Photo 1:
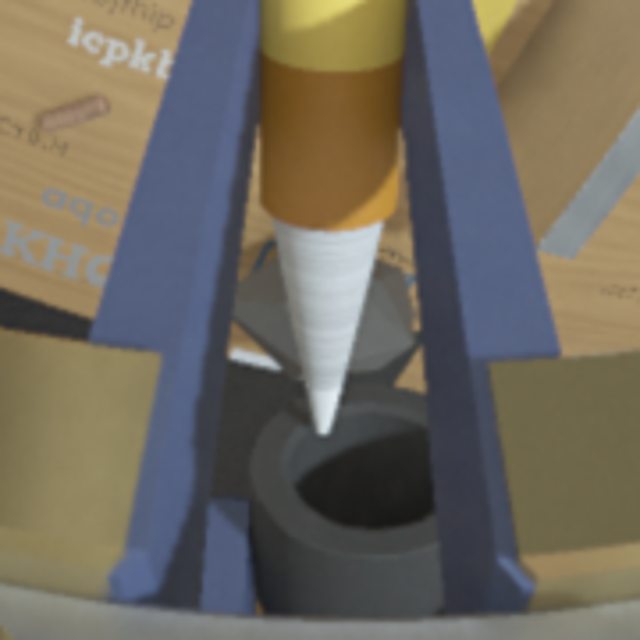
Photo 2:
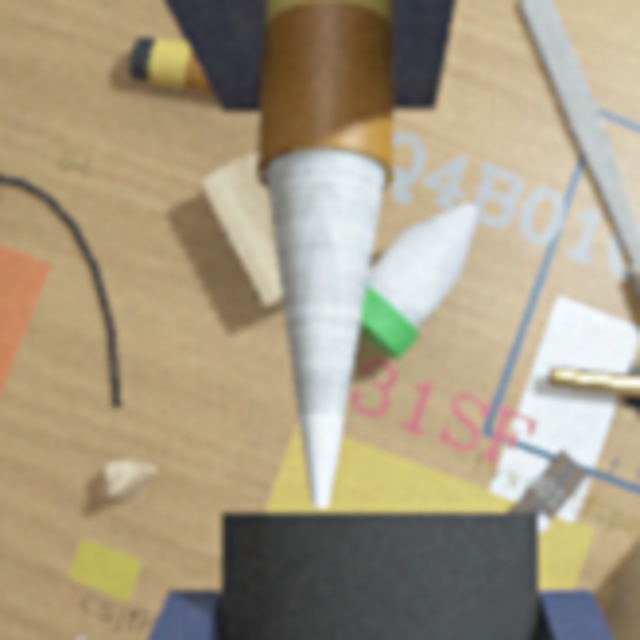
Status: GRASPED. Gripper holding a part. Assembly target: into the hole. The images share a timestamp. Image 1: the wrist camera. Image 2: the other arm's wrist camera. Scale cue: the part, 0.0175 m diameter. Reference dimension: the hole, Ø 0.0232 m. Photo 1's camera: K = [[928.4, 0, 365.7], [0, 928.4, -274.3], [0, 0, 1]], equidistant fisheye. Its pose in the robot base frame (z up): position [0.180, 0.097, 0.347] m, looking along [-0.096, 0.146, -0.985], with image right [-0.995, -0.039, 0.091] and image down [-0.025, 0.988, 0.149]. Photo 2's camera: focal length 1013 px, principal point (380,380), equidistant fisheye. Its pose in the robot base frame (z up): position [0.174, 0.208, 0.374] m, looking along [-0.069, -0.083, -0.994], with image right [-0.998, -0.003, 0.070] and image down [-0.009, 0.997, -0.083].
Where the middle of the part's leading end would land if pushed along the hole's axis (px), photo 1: (322,432)
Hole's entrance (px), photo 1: (372,463)
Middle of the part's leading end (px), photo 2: (319,506)
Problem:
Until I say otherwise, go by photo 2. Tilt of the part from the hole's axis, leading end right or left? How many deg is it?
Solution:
0°
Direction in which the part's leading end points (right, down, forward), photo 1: [-0.03, 1.00, 0.00]
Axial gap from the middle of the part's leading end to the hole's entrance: 0.7 mm
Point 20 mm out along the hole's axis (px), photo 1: (378,373)
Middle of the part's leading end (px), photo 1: (322,430)
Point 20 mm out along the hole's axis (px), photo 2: (380,332)
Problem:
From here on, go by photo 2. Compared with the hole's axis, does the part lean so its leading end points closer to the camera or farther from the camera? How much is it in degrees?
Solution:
Closer, 6°
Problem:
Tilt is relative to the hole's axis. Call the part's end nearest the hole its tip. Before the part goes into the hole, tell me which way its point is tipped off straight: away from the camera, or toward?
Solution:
Toward
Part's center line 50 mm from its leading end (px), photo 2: (326,118)
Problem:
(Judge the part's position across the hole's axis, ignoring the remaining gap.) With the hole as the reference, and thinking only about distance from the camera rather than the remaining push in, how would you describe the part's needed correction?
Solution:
Closer to the camera
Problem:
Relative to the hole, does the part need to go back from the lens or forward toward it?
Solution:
Forward toward the lens, 6.3 mm.
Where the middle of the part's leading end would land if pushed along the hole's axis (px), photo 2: (319,512)
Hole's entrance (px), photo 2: (380,512)
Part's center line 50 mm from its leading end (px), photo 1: (329,141)
